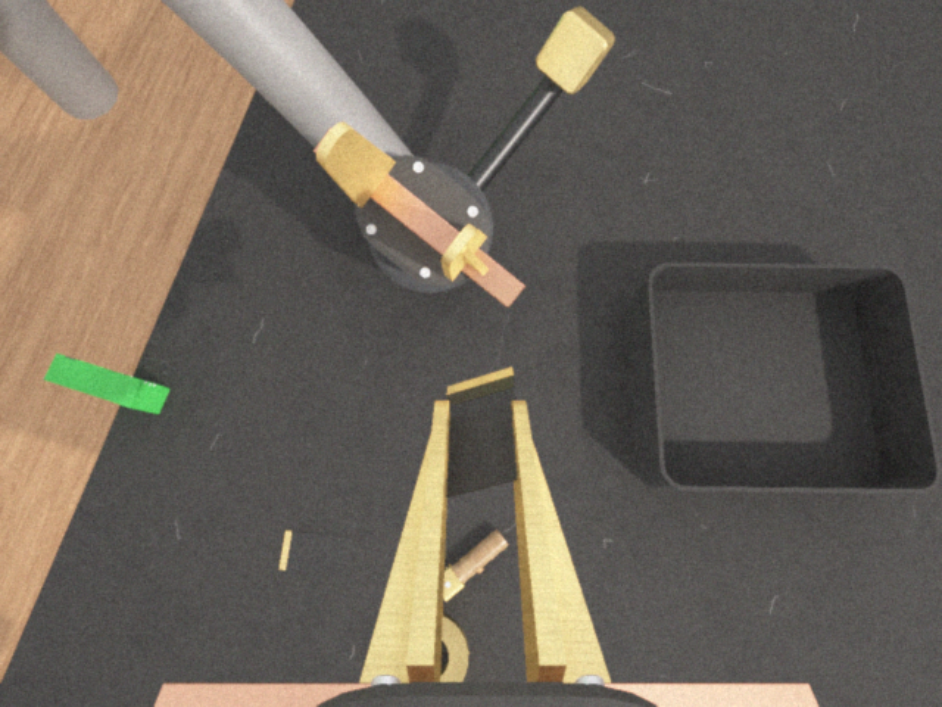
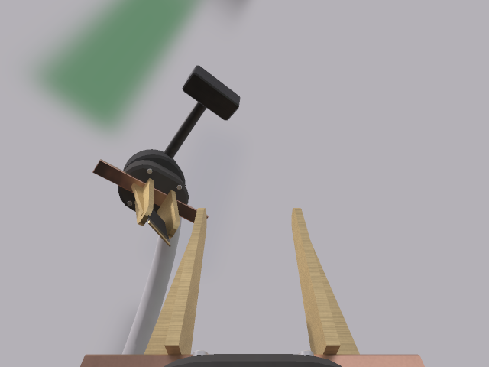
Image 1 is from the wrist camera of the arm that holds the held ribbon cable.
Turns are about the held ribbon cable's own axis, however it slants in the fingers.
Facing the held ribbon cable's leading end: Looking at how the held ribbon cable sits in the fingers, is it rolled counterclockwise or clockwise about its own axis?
clockwise
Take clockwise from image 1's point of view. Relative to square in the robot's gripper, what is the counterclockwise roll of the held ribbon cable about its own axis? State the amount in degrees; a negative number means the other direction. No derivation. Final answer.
21.9
